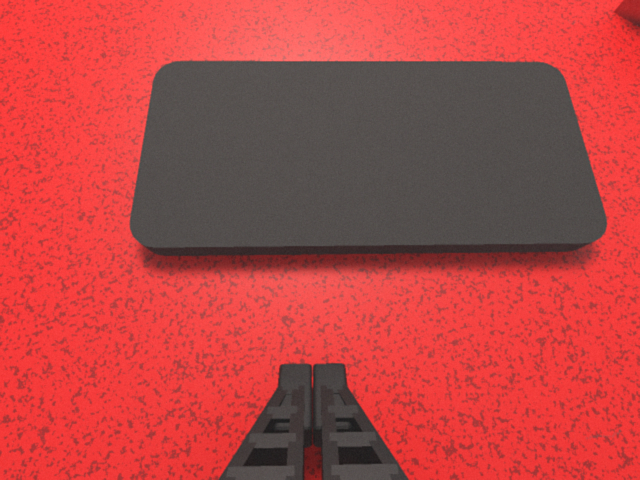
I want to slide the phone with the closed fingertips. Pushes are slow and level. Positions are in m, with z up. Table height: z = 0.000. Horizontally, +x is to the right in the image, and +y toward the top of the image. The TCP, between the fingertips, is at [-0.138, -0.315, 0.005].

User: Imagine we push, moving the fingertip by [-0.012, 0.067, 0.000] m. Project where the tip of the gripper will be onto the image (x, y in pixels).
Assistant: [279, 174]

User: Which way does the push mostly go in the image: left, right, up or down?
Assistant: up

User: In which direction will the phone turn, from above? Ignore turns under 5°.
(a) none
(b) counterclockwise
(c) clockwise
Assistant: c
